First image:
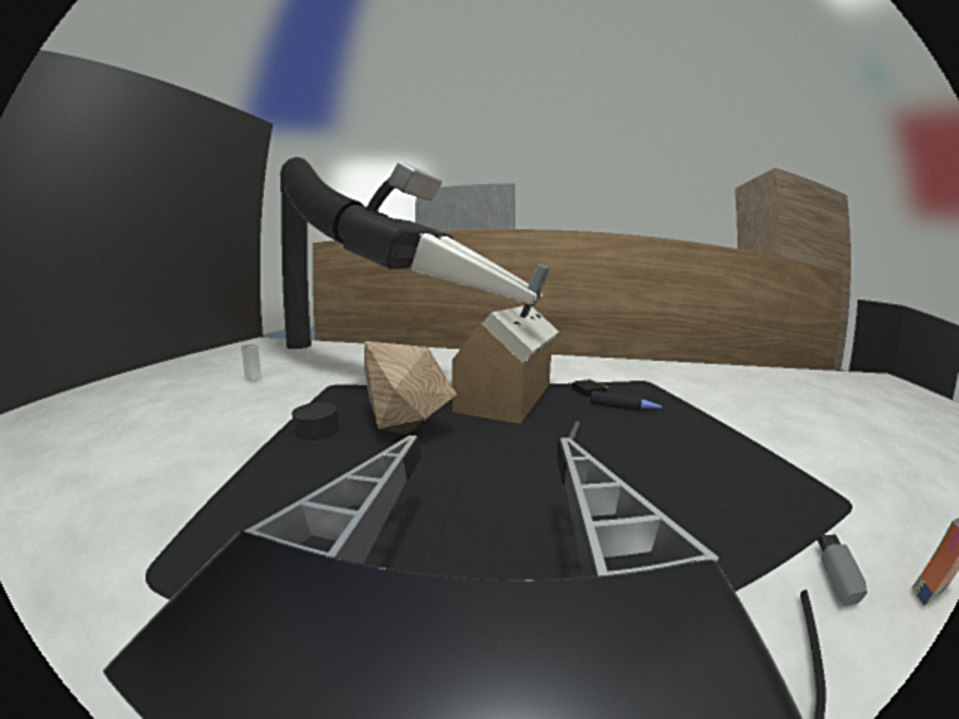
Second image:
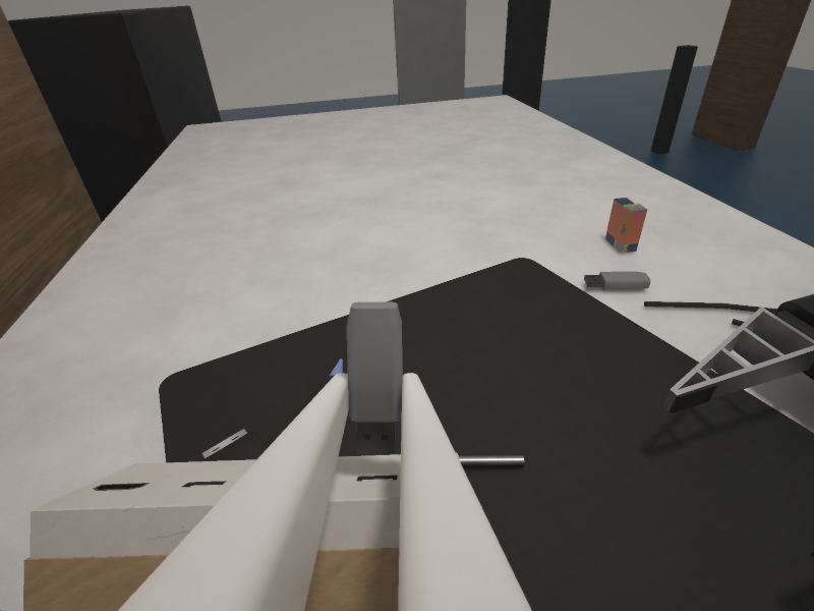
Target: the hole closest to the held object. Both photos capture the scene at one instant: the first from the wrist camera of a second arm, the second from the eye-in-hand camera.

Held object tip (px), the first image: [523, 316]
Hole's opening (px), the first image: [517, 323]
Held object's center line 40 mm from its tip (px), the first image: [541, 273]
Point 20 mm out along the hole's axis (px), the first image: [532, 306]
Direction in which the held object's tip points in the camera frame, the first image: [-0.34, 0.87, 0.36]
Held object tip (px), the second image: [376, 450]
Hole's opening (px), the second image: [377, 478]
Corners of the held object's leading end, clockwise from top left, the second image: [358, 446], [395, 446], [395, 454], [356, 454]
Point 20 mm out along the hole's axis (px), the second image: [374, 412]
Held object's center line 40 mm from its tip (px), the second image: [374, 326]
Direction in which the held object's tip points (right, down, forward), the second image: [0.00, 0.97, 0.23]
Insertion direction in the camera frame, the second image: [0.04, 1.00, -0.07]
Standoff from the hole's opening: 8.5 mm
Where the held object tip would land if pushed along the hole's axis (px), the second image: [377, 478]
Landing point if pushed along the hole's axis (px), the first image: [517, 323]
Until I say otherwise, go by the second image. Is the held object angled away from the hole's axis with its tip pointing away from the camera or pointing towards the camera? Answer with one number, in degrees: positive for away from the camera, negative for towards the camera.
18
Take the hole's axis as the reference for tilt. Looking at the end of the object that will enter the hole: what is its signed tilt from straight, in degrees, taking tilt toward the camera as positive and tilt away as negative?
-18°
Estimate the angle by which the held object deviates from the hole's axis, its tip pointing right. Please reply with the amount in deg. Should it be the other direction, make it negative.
-1
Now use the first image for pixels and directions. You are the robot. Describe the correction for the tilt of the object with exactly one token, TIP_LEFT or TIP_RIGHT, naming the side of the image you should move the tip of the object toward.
TIP_LEFT
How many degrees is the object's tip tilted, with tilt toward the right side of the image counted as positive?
18°
